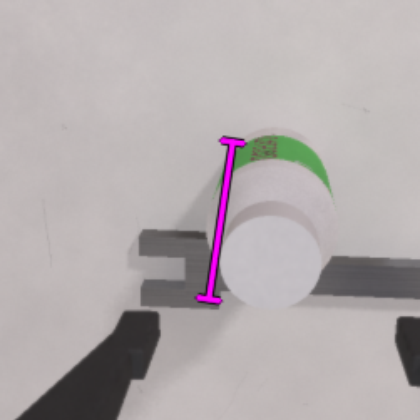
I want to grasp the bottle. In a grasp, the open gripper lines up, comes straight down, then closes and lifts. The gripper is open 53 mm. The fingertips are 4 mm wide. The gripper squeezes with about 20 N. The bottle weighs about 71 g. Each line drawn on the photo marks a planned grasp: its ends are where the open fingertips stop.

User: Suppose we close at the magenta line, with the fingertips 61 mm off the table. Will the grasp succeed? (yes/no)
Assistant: no
